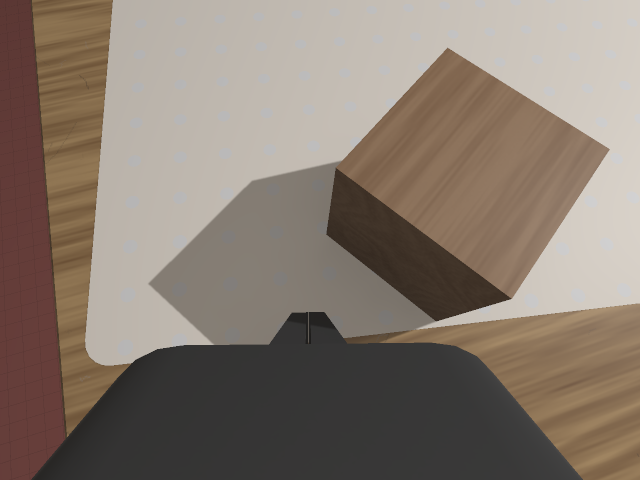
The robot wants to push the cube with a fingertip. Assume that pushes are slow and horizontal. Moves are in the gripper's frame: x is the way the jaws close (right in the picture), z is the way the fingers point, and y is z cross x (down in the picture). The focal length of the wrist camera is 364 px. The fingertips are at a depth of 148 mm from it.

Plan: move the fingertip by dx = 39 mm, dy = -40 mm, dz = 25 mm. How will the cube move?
It slides, and turns clockwise by about 15° (seen from above).

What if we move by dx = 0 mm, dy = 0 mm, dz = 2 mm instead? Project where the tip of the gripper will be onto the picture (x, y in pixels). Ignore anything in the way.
[308, 321]

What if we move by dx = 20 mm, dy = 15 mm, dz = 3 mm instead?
[355, 352]
